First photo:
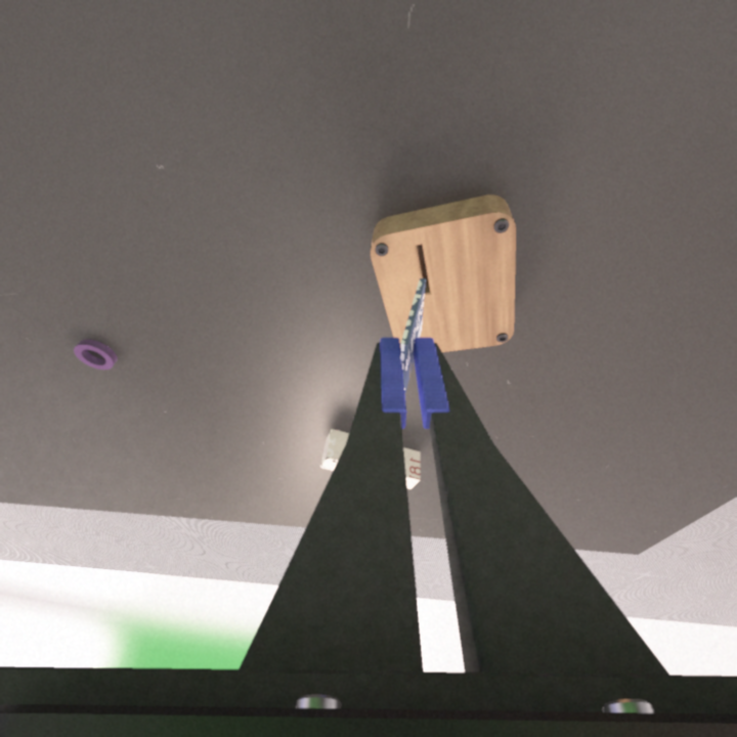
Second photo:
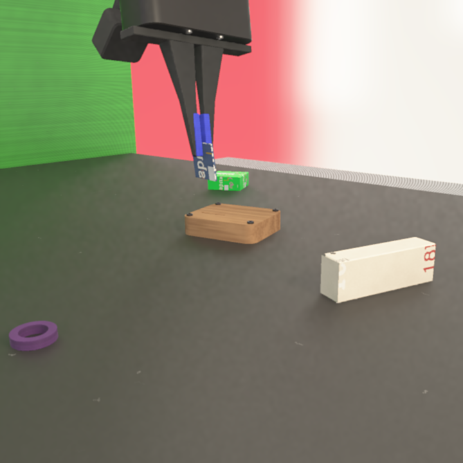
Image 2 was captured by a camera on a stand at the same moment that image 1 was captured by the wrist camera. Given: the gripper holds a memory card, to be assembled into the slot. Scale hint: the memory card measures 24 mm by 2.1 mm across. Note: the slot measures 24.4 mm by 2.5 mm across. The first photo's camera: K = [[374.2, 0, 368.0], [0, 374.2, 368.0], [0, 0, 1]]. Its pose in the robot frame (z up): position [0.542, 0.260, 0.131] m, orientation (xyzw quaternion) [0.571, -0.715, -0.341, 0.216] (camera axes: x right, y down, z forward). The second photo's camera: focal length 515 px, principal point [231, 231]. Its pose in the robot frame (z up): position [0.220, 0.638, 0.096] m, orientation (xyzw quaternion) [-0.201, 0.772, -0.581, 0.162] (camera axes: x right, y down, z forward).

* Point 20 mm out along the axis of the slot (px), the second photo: [212, 190]
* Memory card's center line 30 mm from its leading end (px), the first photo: [404, 365]
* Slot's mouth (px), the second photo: [212, 213]
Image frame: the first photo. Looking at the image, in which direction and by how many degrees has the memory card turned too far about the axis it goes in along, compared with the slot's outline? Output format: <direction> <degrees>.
clockwise 13
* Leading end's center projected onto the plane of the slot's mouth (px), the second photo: [207, 213]
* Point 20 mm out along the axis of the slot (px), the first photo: [424, 299]
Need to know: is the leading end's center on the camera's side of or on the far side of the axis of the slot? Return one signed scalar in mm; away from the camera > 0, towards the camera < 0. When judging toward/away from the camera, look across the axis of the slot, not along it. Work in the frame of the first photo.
-5
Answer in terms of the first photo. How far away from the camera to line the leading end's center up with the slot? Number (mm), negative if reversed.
5
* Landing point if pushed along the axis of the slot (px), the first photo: [419, 261]
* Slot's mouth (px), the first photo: [423, 270]
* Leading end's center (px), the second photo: [206, 178]
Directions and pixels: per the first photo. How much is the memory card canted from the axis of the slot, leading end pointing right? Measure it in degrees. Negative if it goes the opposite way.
11
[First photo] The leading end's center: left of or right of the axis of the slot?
Left
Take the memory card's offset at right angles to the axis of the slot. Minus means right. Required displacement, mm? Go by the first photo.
-2 mm
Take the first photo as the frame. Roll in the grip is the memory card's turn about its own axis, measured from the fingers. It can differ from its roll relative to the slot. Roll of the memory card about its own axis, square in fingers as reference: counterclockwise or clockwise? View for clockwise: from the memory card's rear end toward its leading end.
Counterclockwise
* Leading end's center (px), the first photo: [420, 305]
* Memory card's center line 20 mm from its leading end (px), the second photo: [203, 156]
